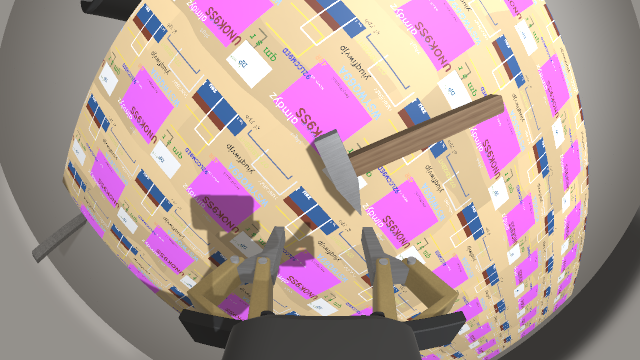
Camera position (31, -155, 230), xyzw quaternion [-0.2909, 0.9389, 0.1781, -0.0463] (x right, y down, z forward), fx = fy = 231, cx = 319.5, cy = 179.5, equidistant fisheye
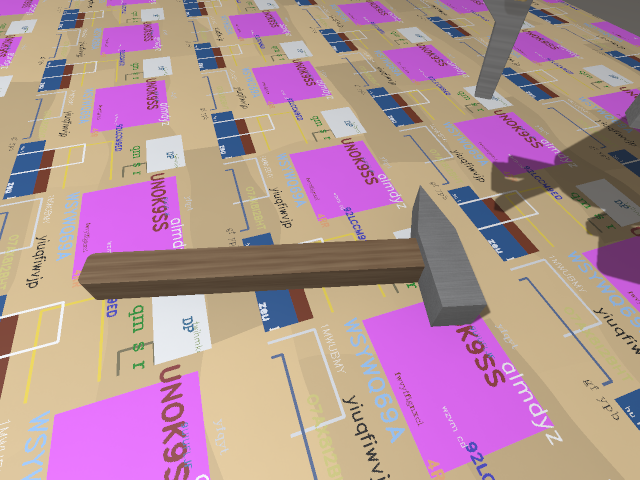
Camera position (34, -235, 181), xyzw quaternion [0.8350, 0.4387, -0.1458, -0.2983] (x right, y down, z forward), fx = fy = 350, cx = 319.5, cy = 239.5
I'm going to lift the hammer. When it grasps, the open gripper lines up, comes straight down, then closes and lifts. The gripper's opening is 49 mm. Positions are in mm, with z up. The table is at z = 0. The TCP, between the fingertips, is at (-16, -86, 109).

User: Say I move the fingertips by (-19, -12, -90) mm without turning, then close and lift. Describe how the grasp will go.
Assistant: It's held firmly, and lifts cleanly.
